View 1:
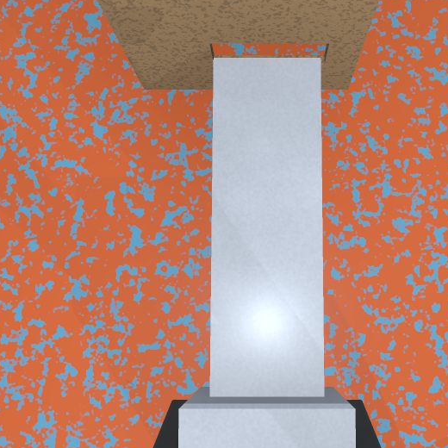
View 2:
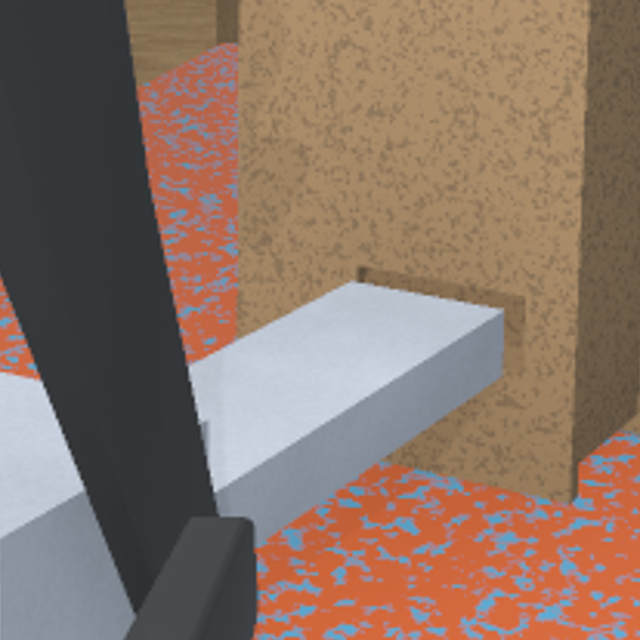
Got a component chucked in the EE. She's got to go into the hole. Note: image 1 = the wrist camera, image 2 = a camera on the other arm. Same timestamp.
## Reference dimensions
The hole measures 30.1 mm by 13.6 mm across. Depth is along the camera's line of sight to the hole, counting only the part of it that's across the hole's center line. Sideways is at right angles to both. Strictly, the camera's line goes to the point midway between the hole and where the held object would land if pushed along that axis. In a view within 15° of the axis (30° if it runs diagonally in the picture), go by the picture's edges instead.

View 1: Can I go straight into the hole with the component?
Yes. It's lined up and straight, so push it straight in.
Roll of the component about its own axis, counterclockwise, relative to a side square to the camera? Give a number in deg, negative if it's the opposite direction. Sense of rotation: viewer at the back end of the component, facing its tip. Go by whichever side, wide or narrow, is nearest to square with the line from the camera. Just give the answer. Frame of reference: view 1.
0
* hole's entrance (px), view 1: (269, 54)
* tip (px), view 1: (267, 66)
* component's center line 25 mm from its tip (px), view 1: (267, 159)
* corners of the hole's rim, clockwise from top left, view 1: (209, 43), (329, 43), (324, 65), (214, 65)
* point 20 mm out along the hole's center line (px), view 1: (269, 128)
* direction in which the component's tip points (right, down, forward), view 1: [0.00, -0.99, 0.12]
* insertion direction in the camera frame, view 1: [0.00, -0.99, 0.12]
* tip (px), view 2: (425, 327)
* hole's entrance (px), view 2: (438, 321)
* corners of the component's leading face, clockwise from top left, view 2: (351, 281), (504, 310), (502, 376), (350, 345)
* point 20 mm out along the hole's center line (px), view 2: (373, 361)
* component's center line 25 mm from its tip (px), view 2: (341, 378)
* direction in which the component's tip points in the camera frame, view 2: [0.40, -0.16, 0.90]
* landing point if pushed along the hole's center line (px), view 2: (435, 322)
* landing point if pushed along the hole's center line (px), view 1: (267, 54)
